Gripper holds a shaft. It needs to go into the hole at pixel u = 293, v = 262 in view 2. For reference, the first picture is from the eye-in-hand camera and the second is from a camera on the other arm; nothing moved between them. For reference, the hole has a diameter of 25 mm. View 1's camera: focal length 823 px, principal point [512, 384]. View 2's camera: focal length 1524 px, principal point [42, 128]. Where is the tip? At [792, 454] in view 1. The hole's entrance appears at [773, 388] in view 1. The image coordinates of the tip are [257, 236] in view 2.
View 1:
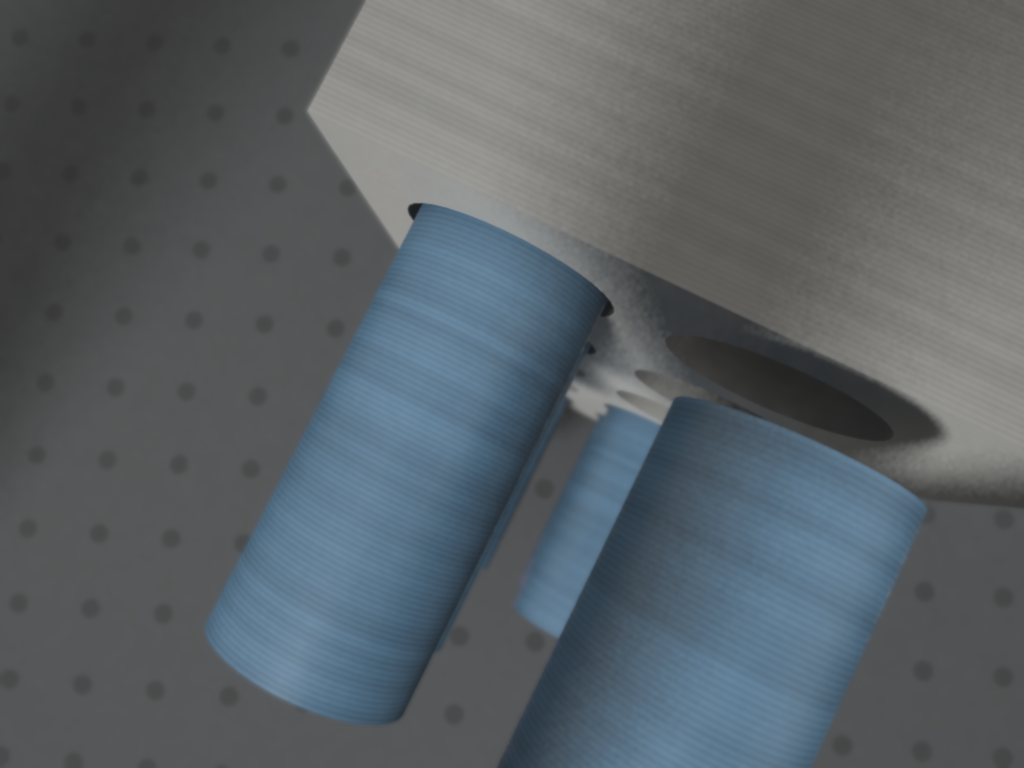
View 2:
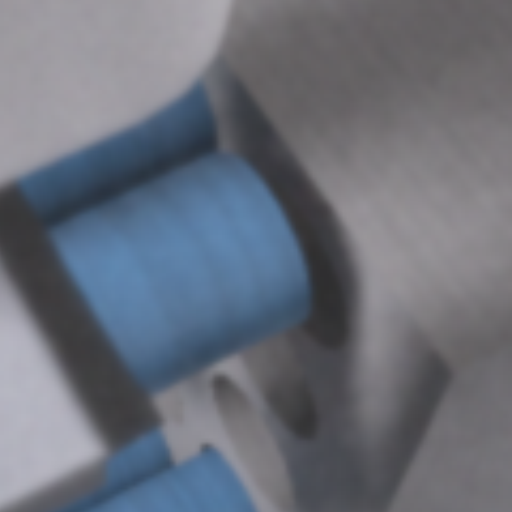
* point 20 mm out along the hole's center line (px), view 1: [692, 559]
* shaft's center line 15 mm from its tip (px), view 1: [719, 610]
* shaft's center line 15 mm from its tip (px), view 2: [148, 289]
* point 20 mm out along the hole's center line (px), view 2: [159, 328]
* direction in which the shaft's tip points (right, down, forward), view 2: [0.89, -0.40, 0.23]
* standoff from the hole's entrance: 7.6 mm
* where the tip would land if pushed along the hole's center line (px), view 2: [310, 210]
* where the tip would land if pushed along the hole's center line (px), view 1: [828, 377]
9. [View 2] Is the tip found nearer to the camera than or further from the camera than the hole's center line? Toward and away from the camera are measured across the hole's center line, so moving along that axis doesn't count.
nearer
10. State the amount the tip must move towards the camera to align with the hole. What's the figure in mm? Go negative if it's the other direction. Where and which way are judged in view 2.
-14.0
